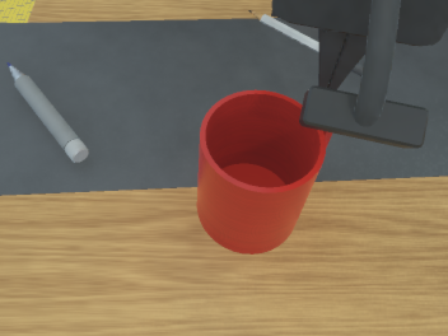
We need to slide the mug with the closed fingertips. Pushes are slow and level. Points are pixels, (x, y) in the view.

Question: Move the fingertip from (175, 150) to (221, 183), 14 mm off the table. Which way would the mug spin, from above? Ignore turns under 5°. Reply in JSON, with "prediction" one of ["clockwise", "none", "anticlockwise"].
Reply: {"prediction": "anticlockwise"}
